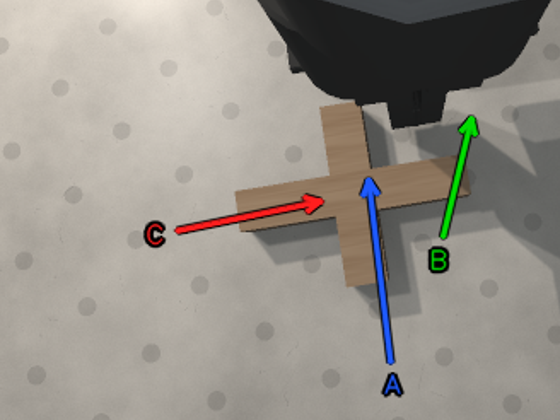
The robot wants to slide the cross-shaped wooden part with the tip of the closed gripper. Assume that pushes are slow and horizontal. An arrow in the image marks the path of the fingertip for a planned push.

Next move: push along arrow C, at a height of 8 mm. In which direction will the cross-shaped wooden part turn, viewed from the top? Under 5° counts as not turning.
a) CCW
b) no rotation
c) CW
b
